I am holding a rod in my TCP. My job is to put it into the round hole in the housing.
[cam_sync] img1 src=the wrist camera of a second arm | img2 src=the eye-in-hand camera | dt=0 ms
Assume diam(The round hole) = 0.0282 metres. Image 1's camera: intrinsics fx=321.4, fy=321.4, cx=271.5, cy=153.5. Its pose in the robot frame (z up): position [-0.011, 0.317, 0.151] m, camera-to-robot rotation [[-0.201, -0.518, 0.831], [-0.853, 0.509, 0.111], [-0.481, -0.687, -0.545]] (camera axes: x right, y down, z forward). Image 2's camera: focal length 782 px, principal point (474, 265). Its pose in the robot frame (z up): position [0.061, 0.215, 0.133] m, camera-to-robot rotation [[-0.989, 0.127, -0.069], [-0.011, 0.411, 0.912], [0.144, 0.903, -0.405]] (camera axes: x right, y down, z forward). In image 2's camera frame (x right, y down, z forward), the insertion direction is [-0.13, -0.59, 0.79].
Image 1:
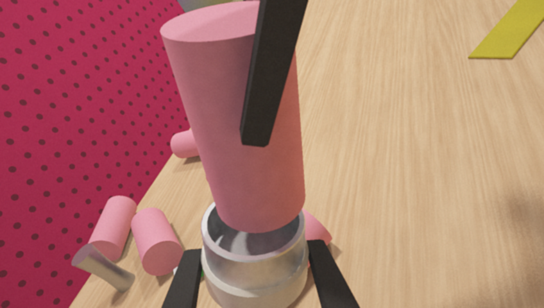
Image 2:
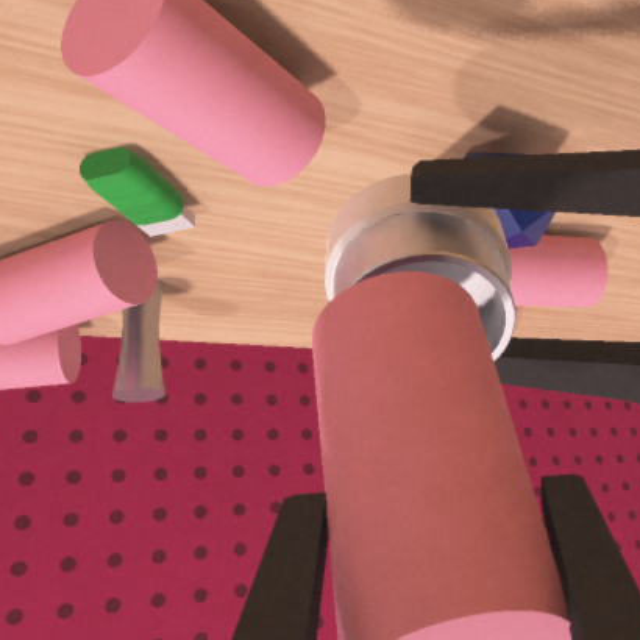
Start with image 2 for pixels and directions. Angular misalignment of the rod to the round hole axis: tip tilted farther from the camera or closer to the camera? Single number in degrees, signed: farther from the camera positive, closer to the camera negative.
-7
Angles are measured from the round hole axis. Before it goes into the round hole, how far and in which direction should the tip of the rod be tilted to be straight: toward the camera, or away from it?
7° away from the camera
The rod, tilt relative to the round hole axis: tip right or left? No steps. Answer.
Left
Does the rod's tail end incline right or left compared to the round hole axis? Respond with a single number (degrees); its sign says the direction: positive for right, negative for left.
+5
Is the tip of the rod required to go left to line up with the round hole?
No
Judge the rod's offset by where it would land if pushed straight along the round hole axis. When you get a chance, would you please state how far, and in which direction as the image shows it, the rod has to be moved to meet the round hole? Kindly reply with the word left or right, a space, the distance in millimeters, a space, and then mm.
right 4.8 mm
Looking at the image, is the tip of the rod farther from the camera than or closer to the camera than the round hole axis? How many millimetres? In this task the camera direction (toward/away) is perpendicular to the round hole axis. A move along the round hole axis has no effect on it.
Closer, 3.1 mm
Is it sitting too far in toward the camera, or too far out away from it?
Too far in toward the camera
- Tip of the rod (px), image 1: (260, 196)
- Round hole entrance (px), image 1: (253, 218)
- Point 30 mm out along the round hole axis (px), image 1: (248, 132)
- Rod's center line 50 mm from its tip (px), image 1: (230, 34)
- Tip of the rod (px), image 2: (397, 333)
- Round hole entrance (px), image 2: (425, 327)
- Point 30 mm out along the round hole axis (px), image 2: (443, 465)
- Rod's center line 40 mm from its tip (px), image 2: (441, 559)
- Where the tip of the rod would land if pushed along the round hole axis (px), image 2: (396, 316)
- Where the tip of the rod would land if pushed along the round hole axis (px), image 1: (261, 207)
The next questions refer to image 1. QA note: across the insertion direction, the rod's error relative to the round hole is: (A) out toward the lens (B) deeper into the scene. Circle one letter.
B
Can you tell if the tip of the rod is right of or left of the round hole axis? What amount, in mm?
Right, 2.6 mm
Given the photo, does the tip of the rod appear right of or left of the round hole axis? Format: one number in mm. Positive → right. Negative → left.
+2.6
